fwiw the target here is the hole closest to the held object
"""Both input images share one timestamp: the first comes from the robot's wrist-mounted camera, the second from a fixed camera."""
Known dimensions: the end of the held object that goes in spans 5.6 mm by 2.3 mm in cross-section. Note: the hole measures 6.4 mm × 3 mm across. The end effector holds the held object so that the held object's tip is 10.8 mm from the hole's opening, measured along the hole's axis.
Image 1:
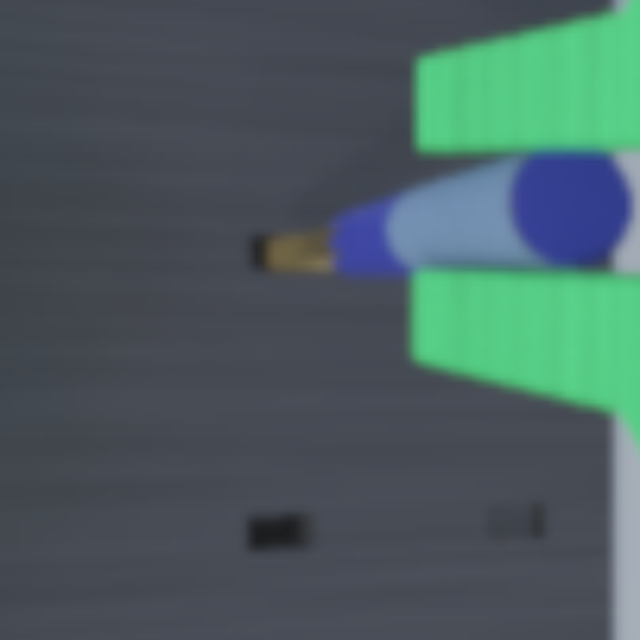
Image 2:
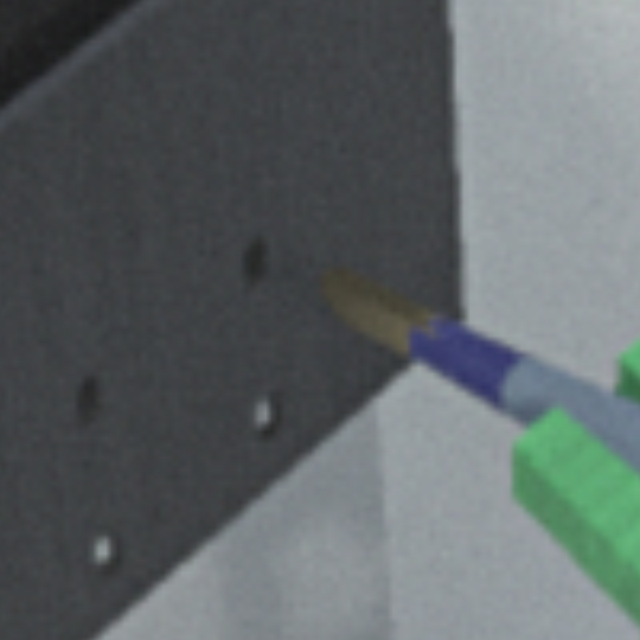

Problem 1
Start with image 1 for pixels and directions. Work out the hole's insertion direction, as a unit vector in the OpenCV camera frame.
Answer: [-0.56, 0.06, 0.83]
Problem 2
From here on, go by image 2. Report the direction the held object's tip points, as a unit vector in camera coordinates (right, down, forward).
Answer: [-0.79, -0.41, 0.46]
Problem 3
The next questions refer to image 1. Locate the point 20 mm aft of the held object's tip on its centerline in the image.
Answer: [397, 236]
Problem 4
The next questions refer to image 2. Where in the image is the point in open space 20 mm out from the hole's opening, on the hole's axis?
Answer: [402, 362]
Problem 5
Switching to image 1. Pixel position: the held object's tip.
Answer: [288, 257]
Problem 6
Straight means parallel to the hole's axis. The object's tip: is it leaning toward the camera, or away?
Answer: away
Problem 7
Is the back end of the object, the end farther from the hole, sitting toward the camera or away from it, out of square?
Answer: Toward the camera
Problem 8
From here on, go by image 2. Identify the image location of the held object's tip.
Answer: [325, 283]
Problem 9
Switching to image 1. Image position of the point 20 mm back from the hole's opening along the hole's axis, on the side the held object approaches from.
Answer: [411, 243]
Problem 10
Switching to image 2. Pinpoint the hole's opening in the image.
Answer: [255, 262]
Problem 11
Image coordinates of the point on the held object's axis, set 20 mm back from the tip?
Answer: [478, 365]
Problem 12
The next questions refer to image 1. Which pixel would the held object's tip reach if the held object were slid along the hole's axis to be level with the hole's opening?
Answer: [223, 262]
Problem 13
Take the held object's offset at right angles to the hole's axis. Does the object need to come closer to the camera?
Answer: No.
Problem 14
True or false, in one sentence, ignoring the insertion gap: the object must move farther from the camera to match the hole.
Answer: True, it must move farther from the camera.
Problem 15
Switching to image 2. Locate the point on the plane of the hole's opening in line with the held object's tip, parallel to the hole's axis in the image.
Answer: [245, 229]
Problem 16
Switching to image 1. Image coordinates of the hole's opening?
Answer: [282, 253]
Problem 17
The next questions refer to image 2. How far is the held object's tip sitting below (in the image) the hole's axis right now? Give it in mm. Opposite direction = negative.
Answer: -2.2
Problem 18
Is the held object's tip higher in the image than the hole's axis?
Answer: yes
